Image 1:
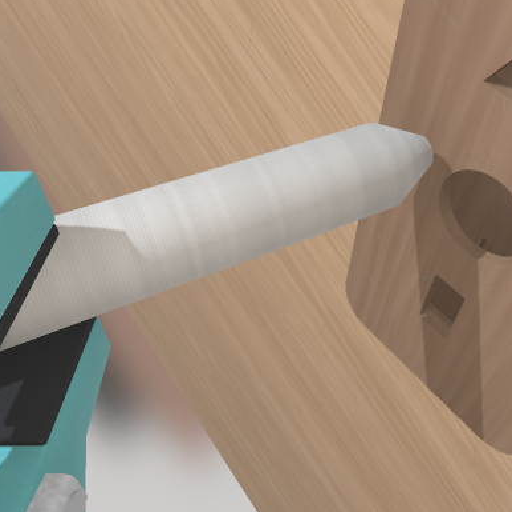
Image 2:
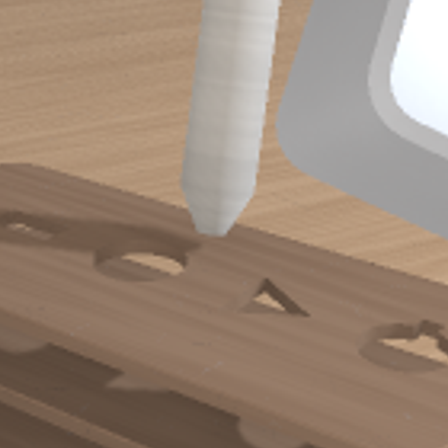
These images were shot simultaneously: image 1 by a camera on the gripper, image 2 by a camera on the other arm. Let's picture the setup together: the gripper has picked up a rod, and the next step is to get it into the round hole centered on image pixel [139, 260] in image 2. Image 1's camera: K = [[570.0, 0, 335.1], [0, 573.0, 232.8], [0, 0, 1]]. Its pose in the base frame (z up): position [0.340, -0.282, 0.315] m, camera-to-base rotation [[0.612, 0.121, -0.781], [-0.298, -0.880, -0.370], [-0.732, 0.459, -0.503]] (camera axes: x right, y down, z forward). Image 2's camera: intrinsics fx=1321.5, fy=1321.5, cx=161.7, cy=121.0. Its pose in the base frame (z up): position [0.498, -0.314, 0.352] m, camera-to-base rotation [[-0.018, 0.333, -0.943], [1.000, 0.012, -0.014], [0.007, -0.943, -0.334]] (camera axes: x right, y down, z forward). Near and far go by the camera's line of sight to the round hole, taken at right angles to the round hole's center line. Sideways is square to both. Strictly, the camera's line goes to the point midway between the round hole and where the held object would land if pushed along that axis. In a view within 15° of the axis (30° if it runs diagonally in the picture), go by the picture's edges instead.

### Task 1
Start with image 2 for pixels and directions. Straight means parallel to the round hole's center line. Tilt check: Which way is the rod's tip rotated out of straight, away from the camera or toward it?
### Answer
The tip is rotated 12° toward the camera.

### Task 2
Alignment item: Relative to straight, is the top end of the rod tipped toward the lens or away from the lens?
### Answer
The top end is tipped 12° away from the lens.

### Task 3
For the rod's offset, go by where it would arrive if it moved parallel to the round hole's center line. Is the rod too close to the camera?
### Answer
No.

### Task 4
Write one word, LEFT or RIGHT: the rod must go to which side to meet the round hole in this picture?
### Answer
LEFT

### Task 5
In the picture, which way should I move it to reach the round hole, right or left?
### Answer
left

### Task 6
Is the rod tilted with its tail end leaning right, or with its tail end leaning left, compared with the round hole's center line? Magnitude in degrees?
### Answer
Right, 7 deg

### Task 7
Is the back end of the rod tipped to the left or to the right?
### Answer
right
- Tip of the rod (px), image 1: (423, 151)
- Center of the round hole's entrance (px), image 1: (480, 218)
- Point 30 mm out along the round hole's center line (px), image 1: (349, 315)
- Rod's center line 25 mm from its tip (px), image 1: (282, 197)
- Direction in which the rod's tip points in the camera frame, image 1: [0.87, -0.32, 0.36]
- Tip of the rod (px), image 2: (211, 232)
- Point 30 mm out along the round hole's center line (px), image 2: (139, 103)
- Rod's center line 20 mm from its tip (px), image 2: (225, 125)
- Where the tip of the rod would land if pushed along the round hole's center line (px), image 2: (210, 247)
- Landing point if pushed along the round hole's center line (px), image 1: (435, 143)

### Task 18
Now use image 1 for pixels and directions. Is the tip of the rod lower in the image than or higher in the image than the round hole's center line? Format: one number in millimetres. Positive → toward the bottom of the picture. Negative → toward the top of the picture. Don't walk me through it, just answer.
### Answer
-14.2

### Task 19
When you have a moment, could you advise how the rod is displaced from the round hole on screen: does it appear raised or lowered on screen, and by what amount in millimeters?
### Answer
Raised, 14.2 mm
